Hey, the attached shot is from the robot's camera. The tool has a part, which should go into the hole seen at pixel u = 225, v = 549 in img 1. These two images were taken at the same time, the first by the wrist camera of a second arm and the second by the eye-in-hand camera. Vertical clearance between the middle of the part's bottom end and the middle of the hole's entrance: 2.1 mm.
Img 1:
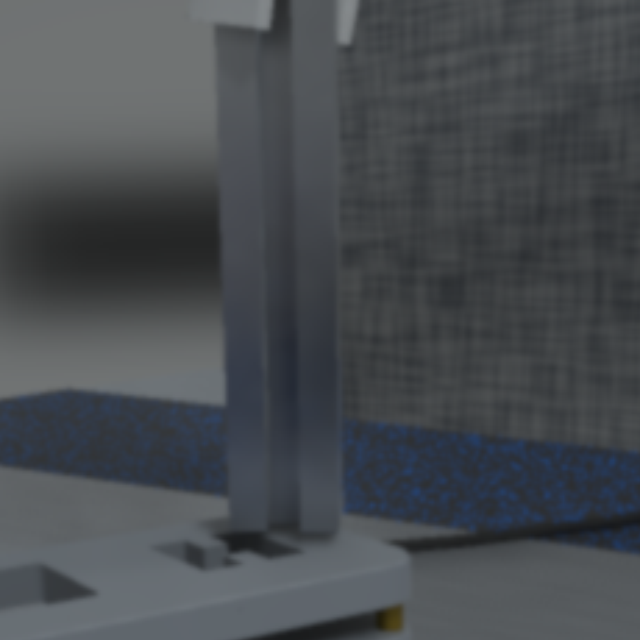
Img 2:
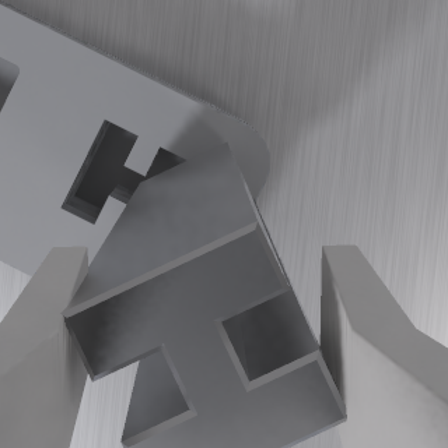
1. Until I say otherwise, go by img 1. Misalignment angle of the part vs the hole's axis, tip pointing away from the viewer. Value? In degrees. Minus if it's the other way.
0

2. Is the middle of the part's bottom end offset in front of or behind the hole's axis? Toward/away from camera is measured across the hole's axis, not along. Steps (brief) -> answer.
Tip at (288, 521), hole at (225, 549)
Gap along the axis ≈ 2.1 mm
Pushed straight in, it lands at (288, 532)
Its miss has a component of 15.9 px away from the viewer
Scale that way ≈ 1.27 px/mm
Offset = 15.9 / 1.27 = 12.5 mm
So: Behind

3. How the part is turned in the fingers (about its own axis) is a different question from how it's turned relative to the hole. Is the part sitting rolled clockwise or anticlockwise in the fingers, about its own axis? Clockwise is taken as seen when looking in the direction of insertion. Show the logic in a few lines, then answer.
Across its tip, its midline runs from (238, 521) to (338, 521)
Square in the fingers, that would run from (245, 517) to (332, 526)
So it's rolled about 25° anticlockwise
So: Anticlockwise

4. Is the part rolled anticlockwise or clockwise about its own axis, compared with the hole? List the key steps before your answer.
Across its tip, its midline runs from (238, 521) to (338, 521)
Matched to the hole, that would run from (245, 529) to (328, 514)
So it's rolled about 38° clockwise
So: Clockwise
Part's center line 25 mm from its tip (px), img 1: (285, 396)
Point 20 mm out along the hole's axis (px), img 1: (222, 445)
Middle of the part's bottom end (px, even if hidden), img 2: (204, 205)
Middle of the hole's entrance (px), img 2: (127, 185)
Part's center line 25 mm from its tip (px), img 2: (204, 223)
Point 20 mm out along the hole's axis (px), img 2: (118, 197)
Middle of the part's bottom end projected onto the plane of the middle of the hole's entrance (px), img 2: (204, 203)
